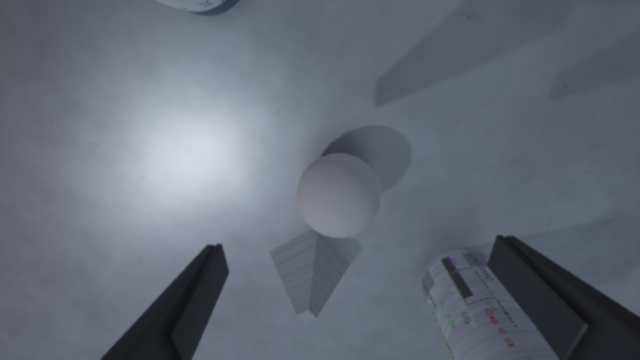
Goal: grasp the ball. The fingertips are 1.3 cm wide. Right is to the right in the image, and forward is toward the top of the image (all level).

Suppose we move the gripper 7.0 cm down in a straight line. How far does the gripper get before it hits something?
All the way
